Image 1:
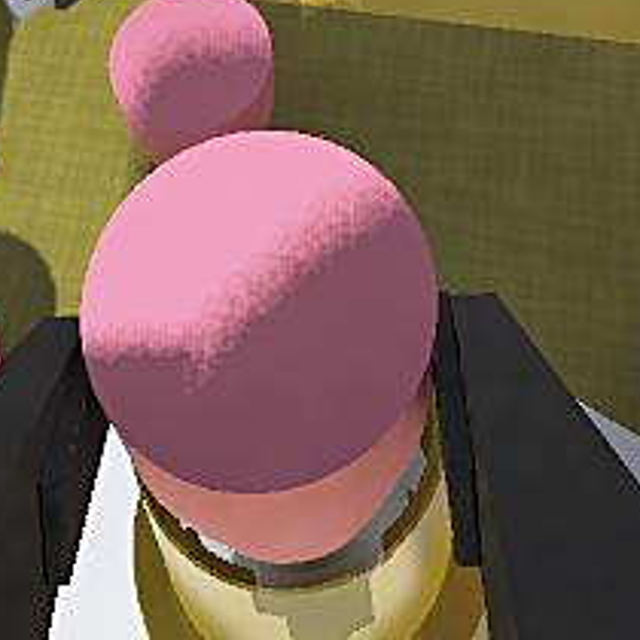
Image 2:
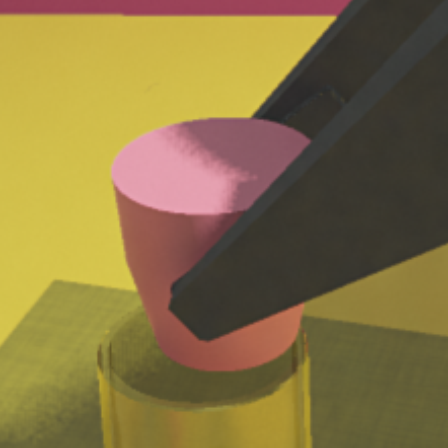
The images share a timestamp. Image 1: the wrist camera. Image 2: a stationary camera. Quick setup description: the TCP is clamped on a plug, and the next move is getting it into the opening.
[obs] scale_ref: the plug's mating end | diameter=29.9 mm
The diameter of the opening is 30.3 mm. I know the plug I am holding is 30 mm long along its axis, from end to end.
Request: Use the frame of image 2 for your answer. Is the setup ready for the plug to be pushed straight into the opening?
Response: Not yet. Move the plug 4.0 mm left and 0.7 mm away from the camera. Then guide it straight in.
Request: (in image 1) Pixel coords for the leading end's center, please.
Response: (286, 435)
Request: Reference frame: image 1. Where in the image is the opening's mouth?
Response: (288, 405)
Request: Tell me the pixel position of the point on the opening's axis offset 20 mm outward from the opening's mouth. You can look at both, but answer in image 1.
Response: (272, 320)
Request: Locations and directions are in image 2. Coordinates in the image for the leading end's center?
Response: (227, 329)
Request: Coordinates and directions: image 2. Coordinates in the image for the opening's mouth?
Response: (202, 346)
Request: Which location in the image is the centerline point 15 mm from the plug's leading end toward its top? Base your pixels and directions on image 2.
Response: (221, 247)
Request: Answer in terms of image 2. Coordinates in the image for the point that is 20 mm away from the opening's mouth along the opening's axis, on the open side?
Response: (196, 236)
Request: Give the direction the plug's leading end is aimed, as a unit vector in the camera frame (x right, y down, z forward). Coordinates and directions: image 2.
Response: [0.06, 0.94, 0.35]
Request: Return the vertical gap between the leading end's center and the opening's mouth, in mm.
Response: 3.3
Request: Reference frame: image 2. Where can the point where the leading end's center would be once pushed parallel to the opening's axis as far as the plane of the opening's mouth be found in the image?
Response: (227, 347)
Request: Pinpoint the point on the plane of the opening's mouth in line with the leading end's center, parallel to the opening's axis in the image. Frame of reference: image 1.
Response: (288, 448)
